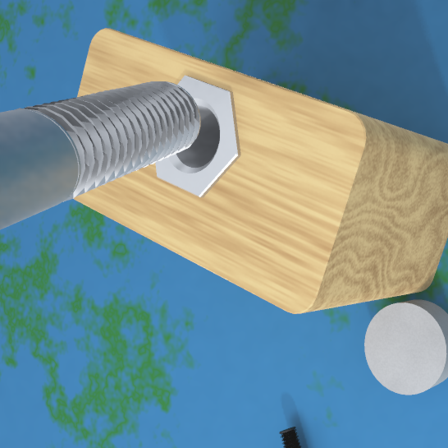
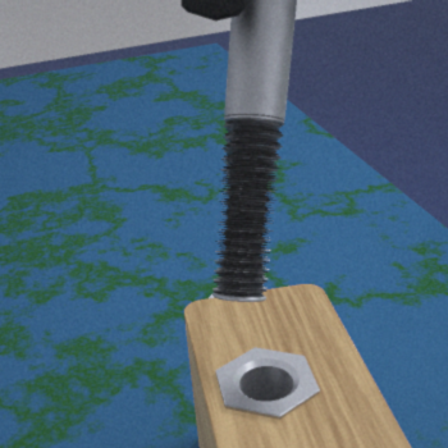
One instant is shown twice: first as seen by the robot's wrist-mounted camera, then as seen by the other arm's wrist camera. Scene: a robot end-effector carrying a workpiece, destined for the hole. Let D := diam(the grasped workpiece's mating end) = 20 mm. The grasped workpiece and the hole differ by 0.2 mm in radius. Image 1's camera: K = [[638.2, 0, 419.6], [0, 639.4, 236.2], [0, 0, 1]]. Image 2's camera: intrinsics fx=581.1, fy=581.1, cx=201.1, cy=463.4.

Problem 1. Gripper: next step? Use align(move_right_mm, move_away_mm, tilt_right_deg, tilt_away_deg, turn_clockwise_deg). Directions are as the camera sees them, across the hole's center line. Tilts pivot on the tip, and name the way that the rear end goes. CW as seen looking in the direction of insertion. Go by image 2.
align(9.7, -14.3, -6, -26, 0)
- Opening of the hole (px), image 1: (191, 135)
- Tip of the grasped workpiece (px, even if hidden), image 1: (168, 116)
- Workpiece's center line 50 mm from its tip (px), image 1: (50, 153)
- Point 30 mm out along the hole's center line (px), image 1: (111, 120)
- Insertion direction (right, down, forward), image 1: [0.43, 0.00, 0.90]
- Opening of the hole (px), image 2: (266, 379)
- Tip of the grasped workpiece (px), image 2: (239, 298)
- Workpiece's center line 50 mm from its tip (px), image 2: (252, 140)
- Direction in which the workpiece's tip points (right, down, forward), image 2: [-0.06, 0.92, 0.39]
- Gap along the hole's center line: 26 mm
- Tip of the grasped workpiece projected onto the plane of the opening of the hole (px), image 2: (240, 355)
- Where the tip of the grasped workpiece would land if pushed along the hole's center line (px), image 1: (232, 130)
